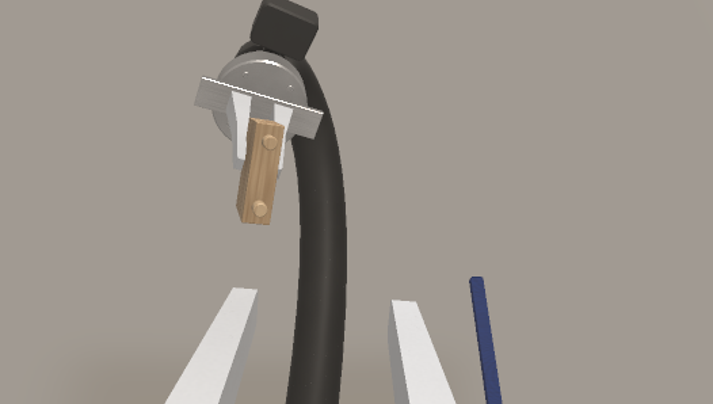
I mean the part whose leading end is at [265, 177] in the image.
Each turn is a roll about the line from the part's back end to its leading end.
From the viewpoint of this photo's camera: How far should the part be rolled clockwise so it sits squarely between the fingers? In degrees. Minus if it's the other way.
8
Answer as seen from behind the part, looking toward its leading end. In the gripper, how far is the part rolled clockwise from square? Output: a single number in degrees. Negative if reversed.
8
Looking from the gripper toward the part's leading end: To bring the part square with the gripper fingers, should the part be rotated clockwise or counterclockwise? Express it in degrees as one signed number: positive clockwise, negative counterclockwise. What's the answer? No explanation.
-8
